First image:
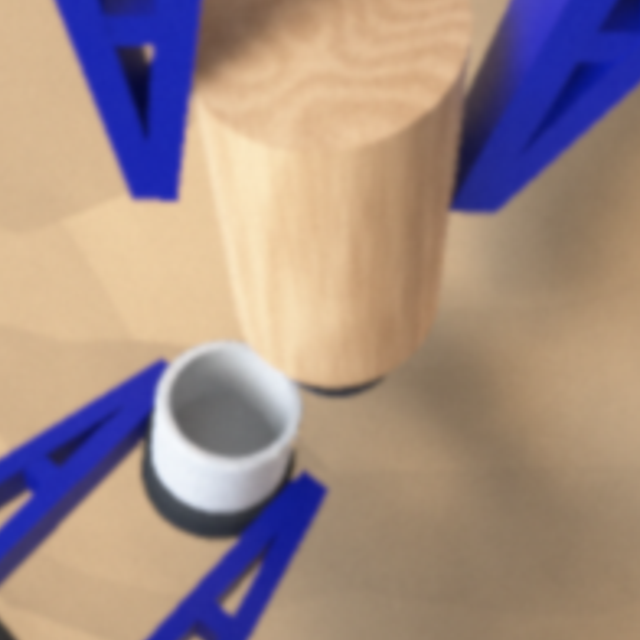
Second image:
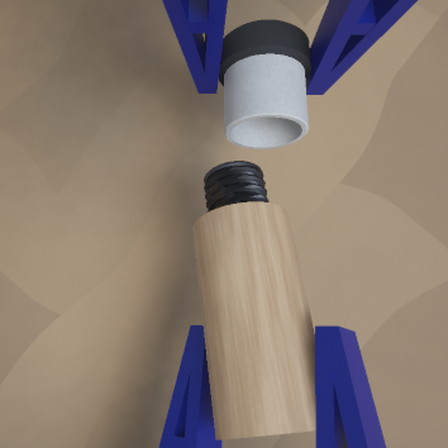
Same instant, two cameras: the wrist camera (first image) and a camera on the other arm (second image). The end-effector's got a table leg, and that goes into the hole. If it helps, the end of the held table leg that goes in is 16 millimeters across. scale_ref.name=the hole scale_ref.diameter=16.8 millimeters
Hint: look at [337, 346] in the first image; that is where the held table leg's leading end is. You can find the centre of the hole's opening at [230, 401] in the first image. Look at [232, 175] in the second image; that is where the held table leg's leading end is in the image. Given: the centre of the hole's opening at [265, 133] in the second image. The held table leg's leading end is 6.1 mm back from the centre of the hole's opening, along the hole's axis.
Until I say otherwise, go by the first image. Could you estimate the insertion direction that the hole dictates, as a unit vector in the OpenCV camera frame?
[0.00, 0.41, 0.91]
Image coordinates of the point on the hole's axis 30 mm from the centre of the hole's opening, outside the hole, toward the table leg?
[258, 276]
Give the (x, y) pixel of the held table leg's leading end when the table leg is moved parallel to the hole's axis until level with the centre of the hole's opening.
[329, 369]
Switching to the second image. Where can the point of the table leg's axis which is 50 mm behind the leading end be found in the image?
[265, 379]
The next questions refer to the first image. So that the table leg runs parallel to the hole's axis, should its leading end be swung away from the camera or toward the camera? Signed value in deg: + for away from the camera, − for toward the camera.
-8
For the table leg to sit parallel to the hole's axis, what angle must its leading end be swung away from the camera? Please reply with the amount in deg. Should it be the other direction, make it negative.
-8
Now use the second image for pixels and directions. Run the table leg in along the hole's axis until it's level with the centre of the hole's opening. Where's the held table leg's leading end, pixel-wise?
[232, 154]
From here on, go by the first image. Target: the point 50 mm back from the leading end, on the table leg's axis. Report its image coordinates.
[327, 108]
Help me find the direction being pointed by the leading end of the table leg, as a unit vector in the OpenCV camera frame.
[0.21, 0.33, 0.92]
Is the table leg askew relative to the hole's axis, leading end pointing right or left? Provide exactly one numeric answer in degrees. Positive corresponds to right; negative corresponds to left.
10
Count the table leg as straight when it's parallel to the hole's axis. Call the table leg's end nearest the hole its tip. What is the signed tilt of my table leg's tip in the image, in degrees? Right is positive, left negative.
10°
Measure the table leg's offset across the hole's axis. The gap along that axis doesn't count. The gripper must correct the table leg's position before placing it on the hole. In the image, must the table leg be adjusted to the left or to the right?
To the left
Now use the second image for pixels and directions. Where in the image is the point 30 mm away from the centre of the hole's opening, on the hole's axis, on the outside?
[270, 259]
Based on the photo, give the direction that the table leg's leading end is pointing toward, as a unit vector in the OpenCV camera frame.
[-0.09, -0.88, 0.46]
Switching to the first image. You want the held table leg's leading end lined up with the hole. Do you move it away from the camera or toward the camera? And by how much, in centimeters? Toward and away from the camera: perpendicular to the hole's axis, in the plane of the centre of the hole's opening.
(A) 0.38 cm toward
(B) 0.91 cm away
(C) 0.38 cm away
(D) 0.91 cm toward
D
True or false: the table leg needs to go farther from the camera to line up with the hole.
False
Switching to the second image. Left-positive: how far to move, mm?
-8.5 mm
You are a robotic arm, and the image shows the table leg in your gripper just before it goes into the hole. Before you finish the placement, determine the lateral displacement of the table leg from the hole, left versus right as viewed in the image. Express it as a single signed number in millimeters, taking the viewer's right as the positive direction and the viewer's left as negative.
-8.5 mm
